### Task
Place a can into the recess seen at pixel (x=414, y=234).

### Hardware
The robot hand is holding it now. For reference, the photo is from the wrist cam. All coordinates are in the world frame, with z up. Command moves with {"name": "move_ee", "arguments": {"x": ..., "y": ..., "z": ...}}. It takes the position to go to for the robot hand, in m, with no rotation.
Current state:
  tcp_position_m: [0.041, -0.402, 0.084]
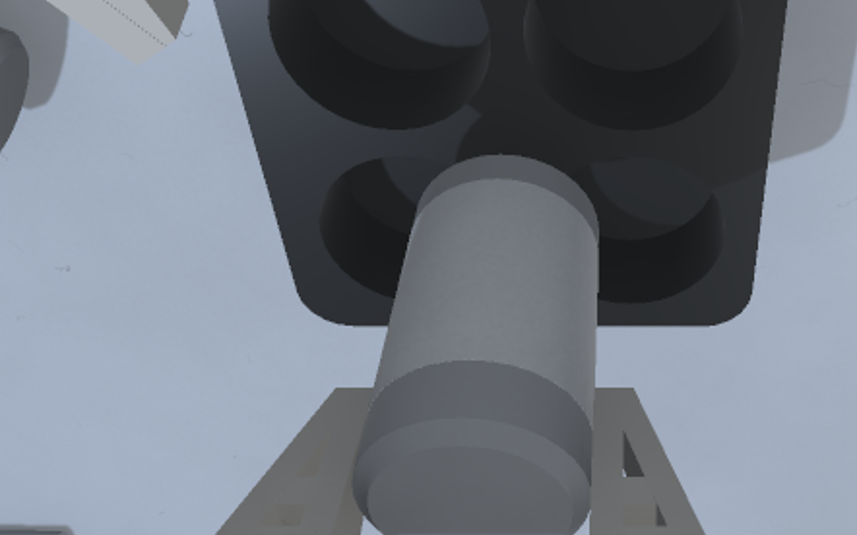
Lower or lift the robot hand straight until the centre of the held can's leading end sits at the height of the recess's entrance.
{"name": "move_ee", "arguments": {"x": 0.041, "y": -0.402, "z": 0.075}}
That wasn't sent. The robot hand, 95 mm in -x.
{"name": "move_ee", "arguments": {"x": -0.054, "y": -0.402, "z": 0.084}}
